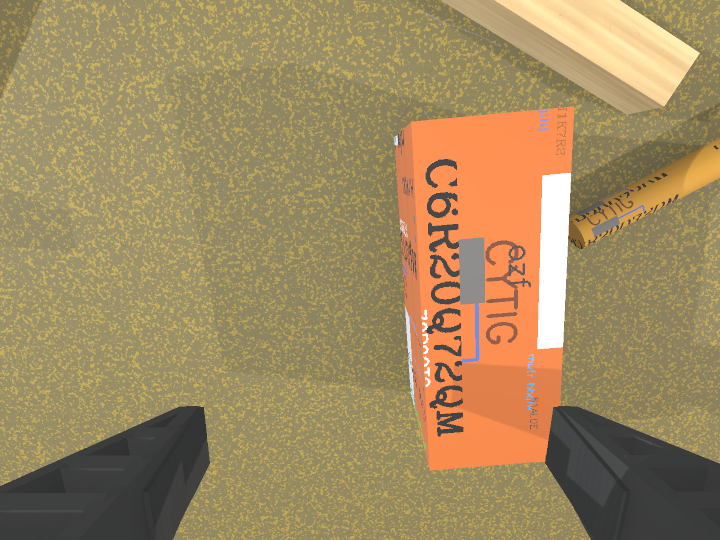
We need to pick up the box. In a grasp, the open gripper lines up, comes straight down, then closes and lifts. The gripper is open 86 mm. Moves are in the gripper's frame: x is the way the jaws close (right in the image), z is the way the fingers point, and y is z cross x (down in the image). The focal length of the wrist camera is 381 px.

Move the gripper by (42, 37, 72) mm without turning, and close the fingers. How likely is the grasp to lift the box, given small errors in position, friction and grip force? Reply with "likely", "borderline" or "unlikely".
likely
